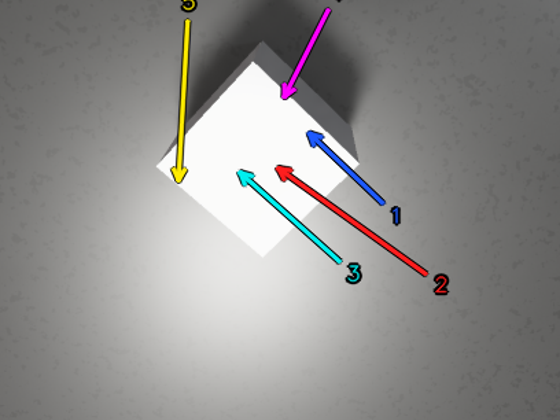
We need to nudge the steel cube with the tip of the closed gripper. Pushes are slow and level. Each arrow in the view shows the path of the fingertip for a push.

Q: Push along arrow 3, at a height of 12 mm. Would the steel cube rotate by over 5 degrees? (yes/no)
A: yes
